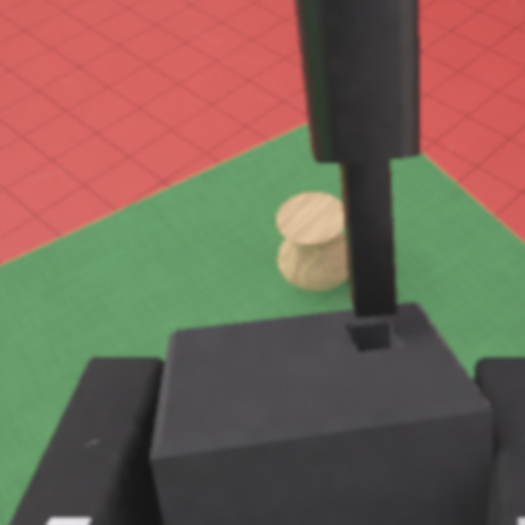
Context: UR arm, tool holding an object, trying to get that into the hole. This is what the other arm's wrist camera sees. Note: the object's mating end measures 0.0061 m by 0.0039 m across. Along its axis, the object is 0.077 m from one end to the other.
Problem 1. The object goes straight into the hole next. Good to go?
No. Turn the object 4° counterclockwise, as seen from its tail end. Then push it straight in.

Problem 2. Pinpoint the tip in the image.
(372, 305)

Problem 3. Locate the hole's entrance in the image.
(374, 334)

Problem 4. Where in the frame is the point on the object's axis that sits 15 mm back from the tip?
(362, 138)

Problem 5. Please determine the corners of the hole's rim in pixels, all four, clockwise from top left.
(347, 324), (388, 319), (403, 345), (358, 350)

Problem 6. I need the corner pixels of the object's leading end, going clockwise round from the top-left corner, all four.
(348, 296), (389, 292), (399, 315), (355, 319)

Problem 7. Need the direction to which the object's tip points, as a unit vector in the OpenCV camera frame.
[0.05, 0.91, 0.41]

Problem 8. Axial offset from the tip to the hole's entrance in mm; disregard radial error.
3.0 mm

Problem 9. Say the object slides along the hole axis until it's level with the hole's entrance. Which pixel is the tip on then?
(374, 334)
